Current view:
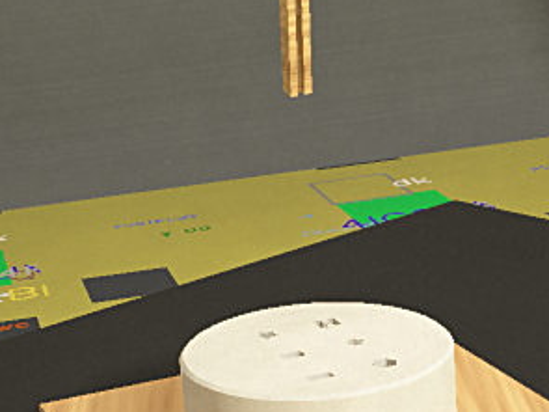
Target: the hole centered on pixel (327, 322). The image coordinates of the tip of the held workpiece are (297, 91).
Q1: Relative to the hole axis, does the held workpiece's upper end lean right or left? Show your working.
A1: Leading end at (297, 91)
30 mm back along its center line: (294, 10)
If it were straight, that would be at (291, 6)
The difference has a component of 3.0 px right
At about 2.89 px/mm, that's 3.0 / 2.89 = 1.0 mm
Its upper end leans asin(1.0 / 30) = 2° that way, so its leading end points left
Answer: right
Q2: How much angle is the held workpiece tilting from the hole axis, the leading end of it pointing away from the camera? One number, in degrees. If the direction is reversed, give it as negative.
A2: +11
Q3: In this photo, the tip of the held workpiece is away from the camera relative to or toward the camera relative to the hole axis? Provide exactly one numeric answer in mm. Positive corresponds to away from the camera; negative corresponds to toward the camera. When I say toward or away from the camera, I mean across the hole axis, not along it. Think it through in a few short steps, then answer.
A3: Leading end at (297, 91), hole at (327, 322)
Gap along the axis ≈ 84.7 mm
Pushed straight in, it lands at (313, 317)
Its miss has a component of 6.6 px away from the camera
Scale that way ≈ 0.89 px/mm
Offset = 6.6 / 0.89 = 7.4 mm
Answer: +7.4
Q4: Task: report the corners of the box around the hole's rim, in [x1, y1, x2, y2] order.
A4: [313, 317, 340, 328]
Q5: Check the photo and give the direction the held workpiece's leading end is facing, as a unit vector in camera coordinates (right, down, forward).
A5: [0.07, 0.88, 0.48]
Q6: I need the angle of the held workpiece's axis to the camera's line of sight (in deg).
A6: 68°
